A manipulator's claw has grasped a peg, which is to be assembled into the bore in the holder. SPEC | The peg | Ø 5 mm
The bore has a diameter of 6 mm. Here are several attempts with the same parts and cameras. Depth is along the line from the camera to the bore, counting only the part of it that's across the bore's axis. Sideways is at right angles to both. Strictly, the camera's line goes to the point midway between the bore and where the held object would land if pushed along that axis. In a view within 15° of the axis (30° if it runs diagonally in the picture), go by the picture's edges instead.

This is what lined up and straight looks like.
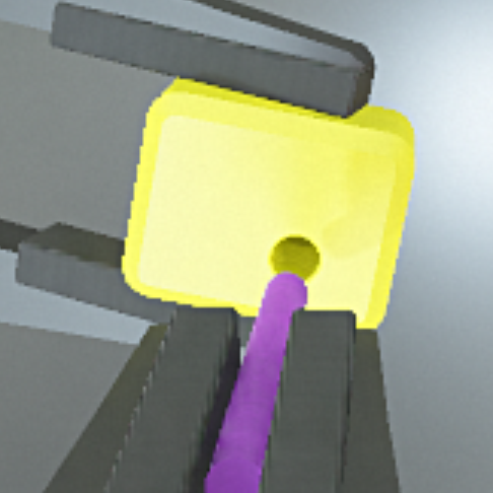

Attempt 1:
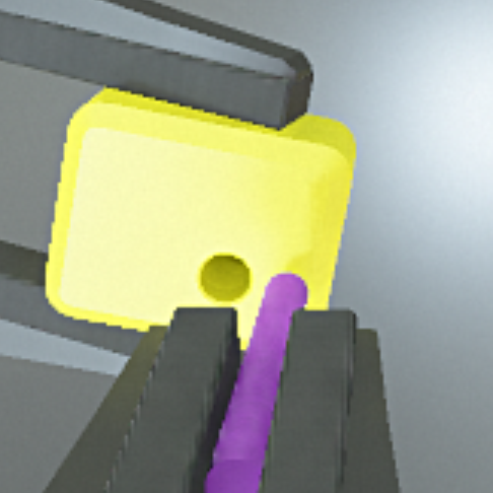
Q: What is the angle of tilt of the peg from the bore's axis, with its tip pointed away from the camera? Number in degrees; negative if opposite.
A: 0.0
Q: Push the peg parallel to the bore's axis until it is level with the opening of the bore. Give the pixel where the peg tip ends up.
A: (289, 281)
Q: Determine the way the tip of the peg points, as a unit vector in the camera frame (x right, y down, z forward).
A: [0.01, -0.19, 0.98]

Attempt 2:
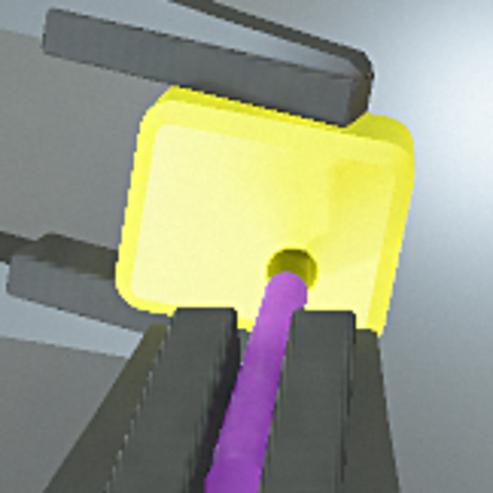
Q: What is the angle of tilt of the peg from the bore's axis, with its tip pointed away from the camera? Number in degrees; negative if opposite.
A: 0.0
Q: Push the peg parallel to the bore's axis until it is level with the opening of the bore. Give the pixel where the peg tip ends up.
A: (292, 269)
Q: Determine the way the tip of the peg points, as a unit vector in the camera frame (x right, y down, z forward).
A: [0.01, -0.19, 0.98]

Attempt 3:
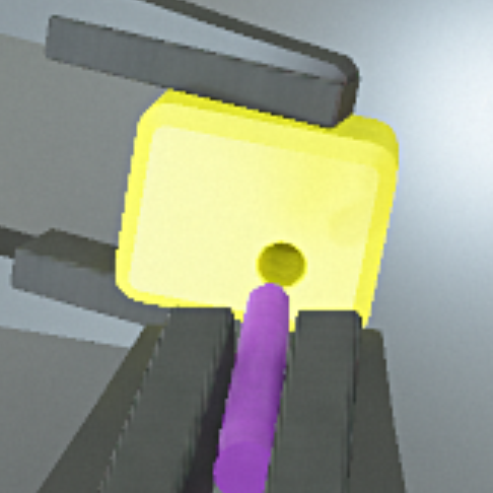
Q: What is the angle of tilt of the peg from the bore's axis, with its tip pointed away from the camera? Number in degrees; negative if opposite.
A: 4.5
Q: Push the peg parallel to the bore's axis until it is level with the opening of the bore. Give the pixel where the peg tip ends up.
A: (282, 257)
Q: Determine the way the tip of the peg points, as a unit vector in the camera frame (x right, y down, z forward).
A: [-0.06, -0.13, 0.99]

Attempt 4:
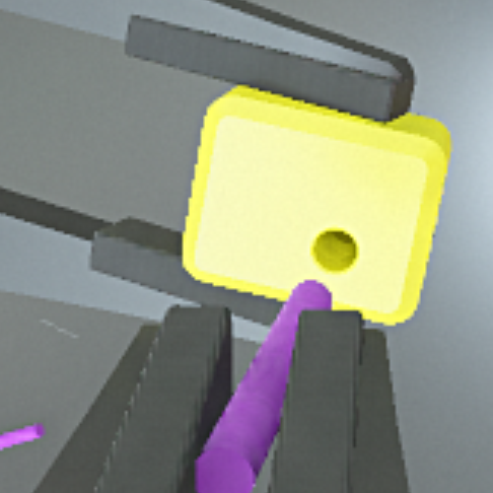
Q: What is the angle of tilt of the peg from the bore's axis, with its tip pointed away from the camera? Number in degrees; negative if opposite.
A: 0.0
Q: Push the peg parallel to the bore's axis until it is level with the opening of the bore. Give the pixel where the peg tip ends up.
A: (343, 237)
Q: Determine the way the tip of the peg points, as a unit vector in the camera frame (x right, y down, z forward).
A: [0.10, -0.15, 0.98]

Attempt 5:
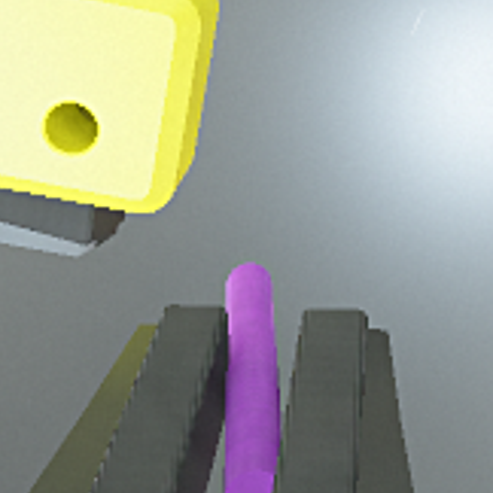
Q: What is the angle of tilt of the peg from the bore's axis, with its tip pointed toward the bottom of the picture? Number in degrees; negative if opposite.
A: -2.1
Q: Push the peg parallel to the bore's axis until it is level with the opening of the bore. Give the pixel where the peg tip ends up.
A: (253, 272)
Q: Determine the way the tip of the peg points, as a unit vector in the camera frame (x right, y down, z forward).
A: [-0.13, -0.24, 0.96]
